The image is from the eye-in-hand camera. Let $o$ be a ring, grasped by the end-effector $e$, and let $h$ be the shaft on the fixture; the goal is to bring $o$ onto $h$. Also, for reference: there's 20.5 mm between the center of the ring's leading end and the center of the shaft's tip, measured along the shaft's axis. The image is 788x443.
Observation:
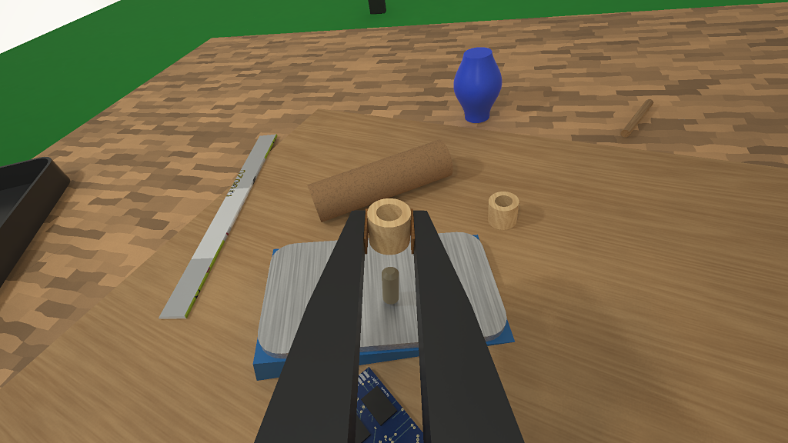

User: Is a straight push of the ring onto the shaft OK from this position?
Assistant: Yes. It's lined up and straight, so push it straight on.

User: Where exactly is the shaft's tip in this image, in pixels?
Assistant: (390, 270)

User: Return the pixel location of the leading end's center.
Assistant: (389, 240)

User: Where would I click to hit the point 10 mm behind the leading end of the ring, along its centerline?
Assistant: (389, 222)

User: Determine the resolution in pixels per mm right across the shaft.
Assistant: 2.2

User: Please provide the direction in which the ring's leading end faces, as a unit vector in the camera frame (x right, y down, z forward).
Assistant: [0.01, 0.72, 0.70]

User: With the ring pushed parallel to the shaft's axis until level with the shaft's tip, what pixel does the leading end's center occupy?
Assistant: (390, 271)

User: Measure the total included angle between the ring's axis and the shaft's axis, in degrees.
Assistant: 0

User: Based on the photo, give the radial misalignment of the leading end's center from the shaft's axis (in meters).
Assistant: 0.0006
